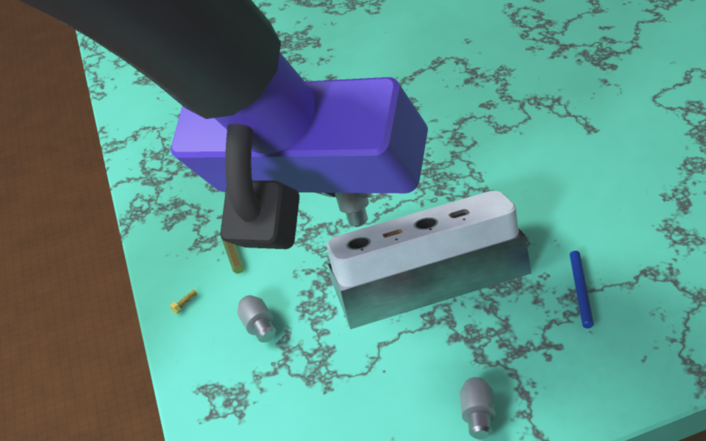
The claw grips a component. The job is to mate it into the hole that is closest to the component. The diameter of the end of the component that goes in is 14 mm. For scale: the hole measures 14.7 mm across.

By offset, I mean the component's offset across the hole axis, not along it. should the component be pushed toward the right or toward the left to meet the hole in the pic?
toward the left
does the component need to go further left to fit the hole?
yes
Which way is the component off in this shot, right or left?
It's off to the right.
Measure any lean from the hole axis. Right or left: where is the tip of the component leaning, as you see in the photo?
right
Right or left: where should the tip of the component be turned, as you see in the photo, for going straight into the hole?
left
